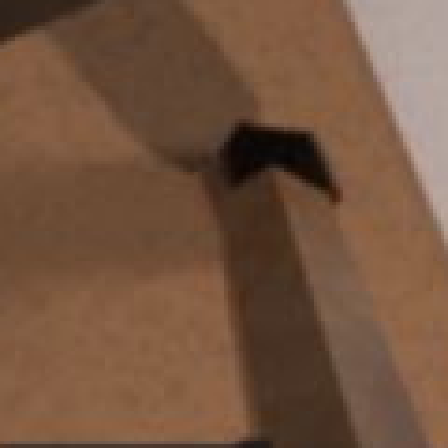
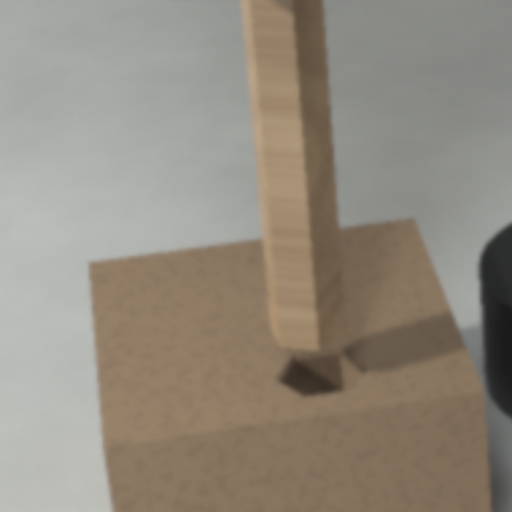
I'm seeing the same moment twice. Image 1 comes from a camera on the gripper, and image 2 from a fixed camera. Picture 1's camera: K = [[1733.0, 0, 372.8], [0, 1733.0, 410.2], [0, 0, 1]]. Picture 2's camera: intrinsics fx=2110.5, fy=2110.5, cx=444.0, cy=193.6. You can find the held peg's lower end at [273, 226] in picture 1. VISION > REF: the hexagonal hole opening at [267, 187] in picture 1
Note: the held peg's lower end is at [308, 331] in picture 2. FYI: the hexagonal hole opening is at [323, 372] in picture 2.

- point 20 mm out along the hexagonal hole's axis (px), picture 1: [265, 259]
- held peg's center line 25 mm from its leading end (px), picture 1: [298, 315]
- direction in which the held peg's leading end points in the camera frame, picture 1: [-0.13, -0.37, 0.92]
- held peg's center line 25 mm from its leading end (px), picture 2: [296, 185]
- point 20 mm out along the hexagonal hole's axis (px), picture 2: [311, 252]
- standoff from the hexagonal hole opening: 7.1 mm
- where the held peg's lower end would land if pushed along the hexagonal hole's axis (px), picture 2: [312, 373]
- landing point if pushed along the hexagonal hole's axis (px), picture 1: [274, 202]

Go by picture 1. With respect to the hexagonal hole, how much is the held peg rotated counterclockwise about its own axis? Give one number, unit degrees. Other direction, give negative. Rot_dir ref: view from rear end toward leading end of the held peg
-22.4

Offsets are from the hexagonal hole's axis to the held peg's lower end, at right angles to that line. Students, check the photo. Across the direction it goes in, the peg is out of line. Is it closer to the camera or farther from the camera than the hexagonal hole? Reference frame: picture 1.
Farther

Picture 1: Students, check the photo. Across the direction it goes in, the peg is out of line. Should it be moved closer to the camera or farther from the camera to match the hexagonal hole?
Closer

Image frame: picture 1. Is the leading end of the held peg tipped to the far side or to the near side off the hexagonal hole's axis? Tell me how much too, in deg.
2.7 degrees to the far side

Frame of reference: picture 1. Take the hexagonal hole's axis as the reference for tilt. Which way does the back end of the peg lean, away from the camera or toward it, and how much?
Toward the camera, 2.7 degrees.

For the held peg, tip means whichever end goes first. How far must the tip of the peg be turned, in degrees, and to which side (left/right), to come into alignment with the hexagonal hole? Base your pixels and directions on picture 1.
4.7 degrees, right

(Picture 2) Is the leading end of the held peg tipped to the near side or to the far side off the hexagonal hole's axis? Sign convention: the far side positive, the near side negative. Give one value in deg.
5.3

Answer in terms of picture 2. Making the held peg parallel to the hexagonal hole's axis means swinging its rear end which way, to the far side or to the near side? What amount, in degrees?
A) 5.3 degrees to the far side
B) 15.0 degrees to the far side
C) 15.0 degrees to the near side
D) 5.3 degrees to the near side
A
